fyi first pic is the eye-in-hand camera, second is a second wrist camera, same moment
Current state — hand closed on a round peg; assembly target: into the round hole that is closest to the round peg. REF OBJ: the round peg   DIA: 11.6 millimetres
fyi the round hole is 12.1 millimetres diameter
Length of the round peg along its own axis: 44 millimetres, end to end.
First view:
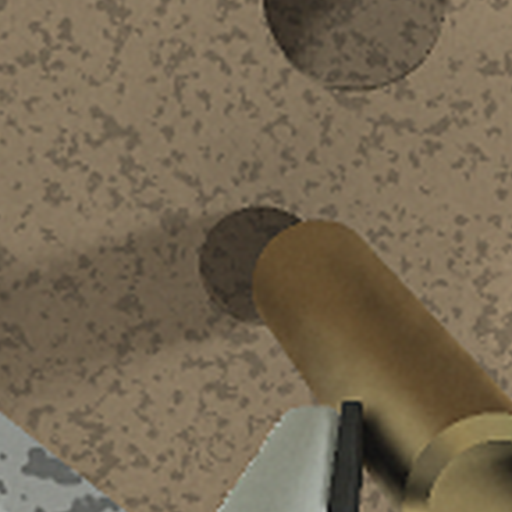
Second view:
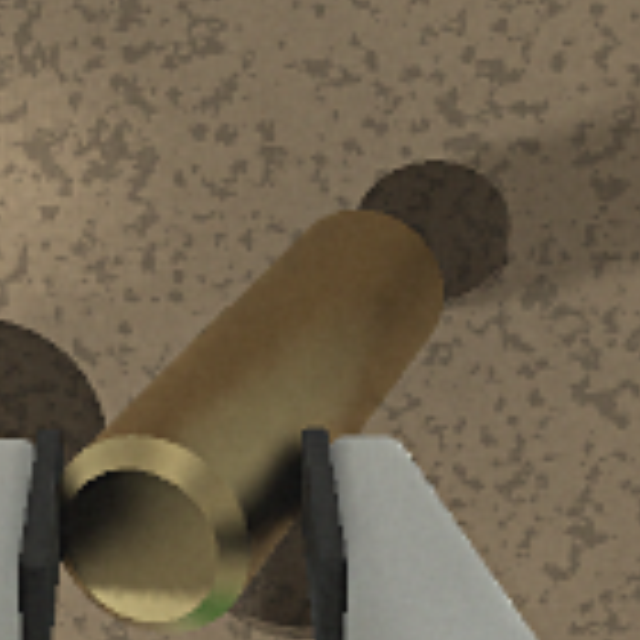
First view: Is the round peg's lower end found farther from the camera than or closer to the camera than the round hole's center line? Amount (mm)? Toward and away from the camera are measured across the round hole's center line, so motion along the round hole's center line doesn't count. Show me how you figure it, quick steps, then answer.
The first view: tip at [309, 274], round hole at [262, 266]
The second view: tip at [369, 281], round hole at [431, 237]
Let g be the gap along the axis, d the offset away from the first view's camera, and s the offset to the right in the first view
s ≈ 4.4 mm
In the first view it looks -0.6 mm out along the axis: 0.35 g + 0.93 d - 0.04 s = -0.6
In the second view it looks 1.7 mm out along the axis: 0.37 g - 0.77 d - 0.52 s = 1.7
Solving: g = 5.5 mm, d = -2.5 mm
=> 2.5 mm closer
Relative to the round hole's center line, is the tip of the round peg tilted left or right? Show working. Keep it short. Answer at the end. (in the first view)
Tip at [309, 274]
30 mm back along its center line: [420, 413]
If it were straight, that would be at [276, 412]
The difference has a component of 139.8 px right
At about 13.22 px/mm, that's 139.8 / 13.22 = 10.6 mm
Its tail end leans asin(10.6 / 30) = 21° that way, so its tip points left
=> Left
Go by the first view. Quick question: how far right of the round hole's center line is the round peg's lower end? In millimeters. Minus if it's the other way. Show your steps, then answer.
Tip at [309, 274], round hole at [262, 266]
Gap along the axis ≈ 5.6 mm
Pushed straight in, it lands at [314, 254]
Its miss has a component of 46.8 px right
Scale that way ≈ 10.54 px/mm
Offset = 46.8 / 10.54 = 4.4 mm
=> 4.4
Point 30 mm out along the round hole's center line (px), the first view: [220, 396]
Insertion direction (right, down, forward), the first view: [0.00, -0.28, 0.96]
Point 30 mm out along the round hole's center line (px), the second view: [485, 414]
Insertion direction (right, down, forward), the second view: [0.00, -0.31, 0.95]
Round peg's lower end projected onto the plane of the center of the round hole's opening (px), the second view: [363, 252]
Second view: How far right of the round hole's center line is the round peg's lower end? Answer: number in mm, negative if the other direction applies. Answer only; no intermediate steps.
-5.1
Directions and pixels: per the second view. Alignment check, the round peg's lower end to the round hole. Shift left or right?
Right
